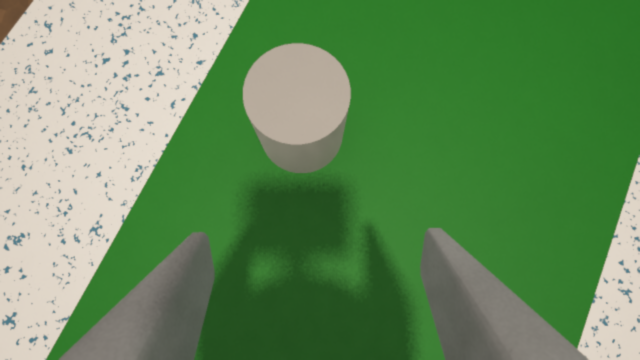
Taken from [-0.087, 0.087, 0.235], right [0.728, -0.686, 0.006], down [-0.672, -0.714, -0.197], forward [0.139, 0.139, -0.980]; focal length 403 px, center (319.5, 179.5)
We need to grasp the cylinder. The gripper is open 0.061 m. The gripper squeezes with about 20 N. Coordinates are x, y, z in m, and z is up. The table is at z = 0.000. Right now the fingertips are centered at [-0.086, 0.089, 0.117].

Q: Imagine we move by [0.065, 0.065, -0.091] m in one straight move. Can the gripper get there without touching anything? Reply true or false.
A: false
